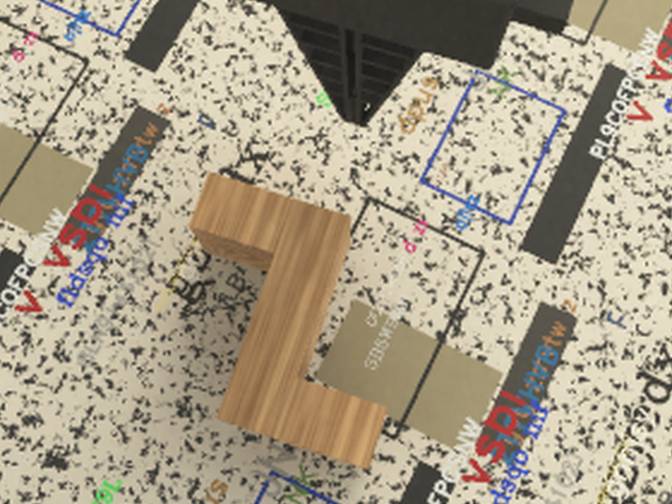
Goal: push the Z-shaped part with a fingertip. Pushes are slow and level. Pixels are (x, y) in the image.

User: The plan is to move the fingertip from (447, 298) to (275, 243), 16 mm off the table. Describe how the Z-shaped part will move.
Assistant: It slides, and turns counterclockwise by about 30° (seen from above).
